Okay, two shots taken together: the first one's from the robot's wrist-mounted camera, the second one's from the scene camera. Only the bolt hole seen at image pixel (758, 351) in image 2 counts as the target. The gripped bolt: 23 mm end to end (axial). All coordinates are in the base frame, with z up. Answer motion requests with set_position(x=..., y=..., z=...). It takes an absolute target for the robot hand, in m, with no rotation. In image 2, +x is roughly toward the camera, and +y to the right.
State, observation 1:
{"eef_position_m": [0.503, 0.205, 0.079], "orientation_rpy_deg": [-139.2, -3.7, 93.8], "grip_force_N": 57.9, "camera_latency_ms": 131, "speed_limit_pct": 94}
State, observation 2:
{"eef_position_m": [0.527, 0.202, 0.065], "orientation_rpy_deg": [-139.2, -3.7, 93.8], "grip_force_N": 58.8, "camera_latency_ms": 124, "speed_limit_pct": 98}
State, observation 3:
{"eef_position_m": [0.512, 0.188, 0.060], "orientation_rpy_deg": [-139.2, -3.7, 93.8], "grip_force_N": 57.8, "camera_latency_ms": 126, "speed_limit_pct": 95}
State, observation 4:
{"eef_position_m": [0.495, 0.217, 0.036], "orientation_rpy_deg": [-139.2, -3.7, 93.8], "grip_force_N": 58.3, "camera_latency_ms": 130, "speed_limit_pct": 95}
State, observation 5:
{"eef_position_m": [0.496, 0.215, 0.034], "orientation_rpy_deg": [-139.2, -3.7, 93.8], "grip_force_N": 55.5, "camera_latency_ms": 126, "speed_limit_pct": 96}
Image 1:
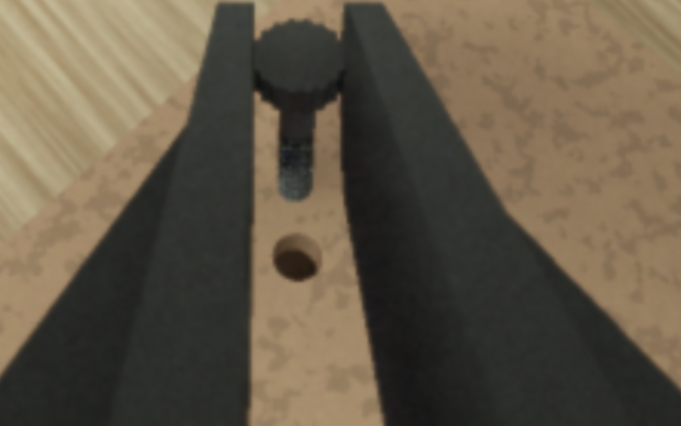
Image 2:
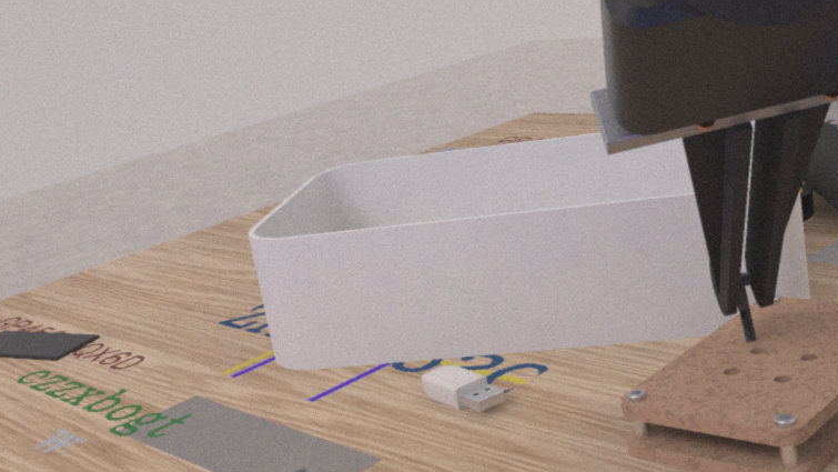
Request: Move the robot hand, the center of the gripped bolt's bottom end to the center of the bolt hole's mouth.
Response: set_position(x=0.504, y=0.216, z=0.033)
